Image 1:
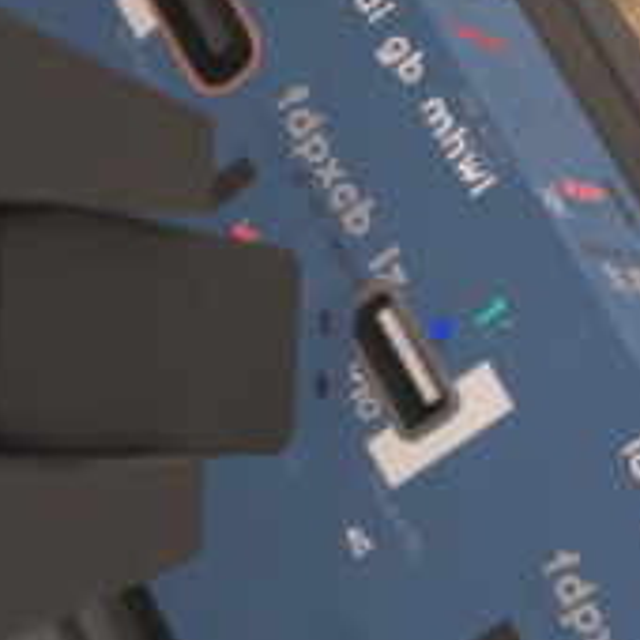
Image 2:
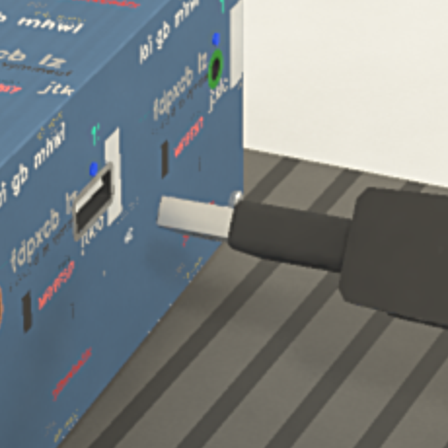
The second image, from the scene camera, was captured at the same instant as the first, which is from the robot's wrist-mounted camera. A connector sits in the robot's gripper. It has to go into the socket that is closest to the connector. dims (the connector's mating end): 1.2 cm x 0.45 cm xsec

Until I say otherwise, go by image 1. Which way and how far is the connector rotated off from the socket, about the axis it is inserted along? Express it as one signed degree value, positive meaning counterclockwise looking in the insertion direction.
-34.0°
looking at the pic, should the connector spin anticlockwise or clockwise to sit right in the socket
anticlockwise
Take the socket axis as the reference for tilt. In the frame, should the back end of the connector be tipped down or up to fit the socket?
down
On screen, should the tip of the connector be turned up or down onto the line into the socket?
up
